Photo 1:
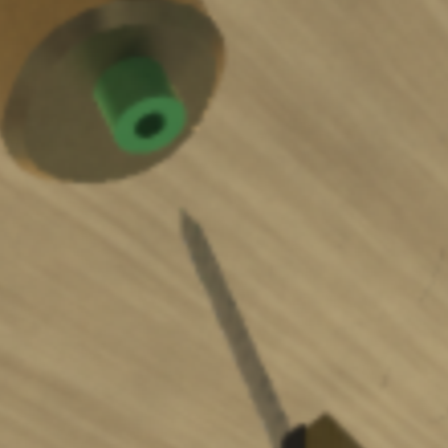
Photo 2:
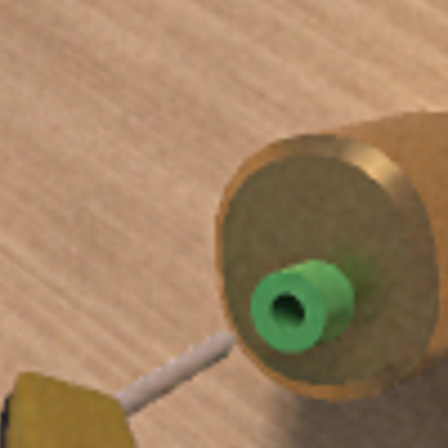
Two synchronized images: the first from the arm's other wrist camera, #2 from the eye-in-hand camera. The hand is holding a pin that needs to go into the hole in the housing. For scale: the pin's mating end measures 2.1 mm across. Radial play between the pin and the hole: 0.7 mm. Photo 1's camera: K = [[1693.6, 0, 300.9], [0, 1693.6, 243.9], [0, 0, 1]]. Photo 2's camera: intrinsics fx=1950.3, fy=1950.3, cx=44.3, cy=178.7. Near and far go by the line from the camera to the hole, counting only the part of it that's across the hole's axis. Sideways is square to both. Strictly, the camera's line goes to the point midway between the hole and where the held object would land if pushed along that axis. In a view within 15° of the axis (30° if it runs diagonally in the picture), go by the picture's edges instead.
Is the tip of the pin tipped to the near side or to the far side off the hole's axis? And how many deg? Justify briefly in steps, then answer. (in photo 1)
If it were straight, the pin would be seen about 52° from end-on
It's seen about 46° from end-on
Its rear end leans 52 - 46 = 6° to the near side, so its tip points to the far side
Answer: far side, 6 degrees

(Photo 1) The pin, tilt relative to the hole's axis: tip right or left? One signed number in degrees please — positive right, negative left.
2

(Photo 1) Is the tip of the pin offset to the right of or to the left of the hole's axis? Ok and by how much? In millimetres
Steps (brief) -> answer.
Tip at x=181, y=209, hole at x=150, y=125
Gap along the axis ≈ 11.9 mm
Pushed straight in, it lands at x=138, y=124
Its miss has a component of 10.2 px left
Scale that way ≈ 10.2 px/mm
Offset = 10.2 / 10.2 = 1.0 mm
Answer: left, 1.0 mm

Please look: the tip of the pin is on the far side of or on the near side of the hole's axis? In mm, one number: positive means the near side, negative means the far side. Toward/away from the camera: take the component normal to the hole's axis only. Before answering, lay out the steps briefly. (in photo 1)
Photo 1: tip at x=181, y=209, hole at x=150, y=125
Photo 2: tip at x=235, y=336, hole at x=287, y=311
Let g be the gap along the axis, d the offset away from photo 1's camera, and s the offset to the right in photo 1
s ≈ -1.0 mm
In photo 1 it looks 8.4 mm out along the axis: 0.75 g + 0.66 d = 8.4
In photo 2 it looks 0.5 mm across the axis (down is positive): -0.92 d + 0.38 s = 0.5
Solving: g = 12.0 mm, d = -1.0 mm
Answer: 1.0
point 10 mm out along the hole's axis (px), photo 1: x=186, y=196
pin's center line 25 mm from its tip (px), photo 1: x=267, y=404
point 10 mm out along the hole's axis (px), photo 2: x=232, y=332
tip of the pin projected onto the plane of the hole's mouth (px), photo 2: x=300, y=312

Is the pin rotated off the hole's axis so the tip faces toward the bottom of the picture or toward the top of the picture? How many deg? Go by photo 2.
up, 5 degrees

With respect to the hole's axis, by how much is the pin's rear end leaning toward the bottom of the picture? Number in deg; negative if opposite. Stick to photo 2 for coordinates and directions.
5
